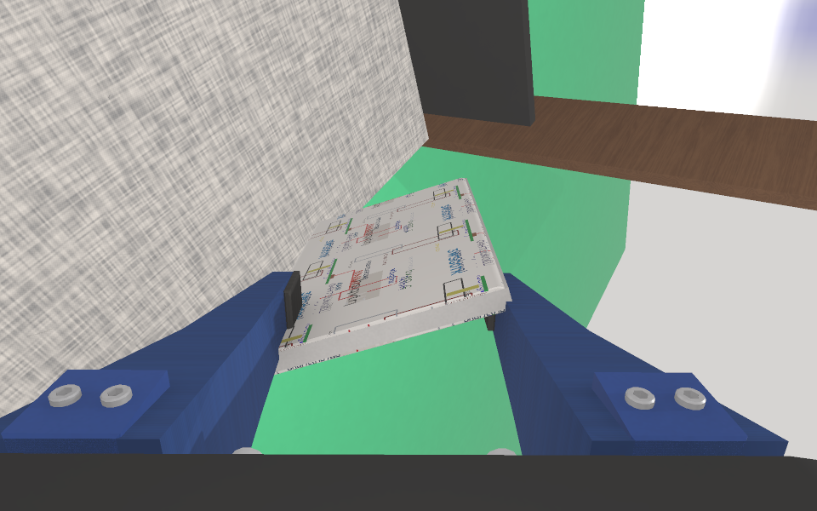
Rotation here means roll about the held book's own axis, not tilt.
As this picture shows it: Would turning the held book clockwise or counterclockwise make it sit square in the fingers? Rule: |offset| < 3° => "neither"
clockwise
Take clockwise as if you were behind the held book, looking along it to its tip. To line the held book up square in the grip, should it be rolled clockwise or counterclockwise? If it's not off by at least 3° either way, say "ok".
clockwise
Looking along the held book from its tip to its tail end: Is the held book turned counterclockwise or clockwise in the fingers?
clockwise
